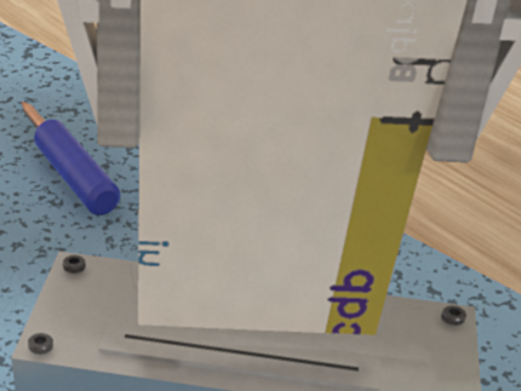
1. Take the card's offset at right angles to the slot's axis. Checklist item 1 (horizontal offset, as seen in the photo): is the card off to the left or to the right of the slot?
Right
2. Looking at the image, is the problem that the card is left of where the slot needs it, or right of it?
It's right of it.
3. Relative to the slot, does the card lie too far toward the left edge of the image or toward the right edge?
It lies too far toward the right edge.
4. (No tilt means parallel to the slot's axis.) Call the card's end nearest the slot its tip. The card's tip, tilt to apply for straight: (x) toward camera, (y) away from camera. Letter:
x
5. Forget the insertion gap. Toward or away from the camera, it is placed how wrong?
Too far away from the camera
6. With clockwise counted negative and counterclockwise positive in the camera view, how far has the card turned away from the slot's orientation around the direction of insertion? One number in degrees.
+9°
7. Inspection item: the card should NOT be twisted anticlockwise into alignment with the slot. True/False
True
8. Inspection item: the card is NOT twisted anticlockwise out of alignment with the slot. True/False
False
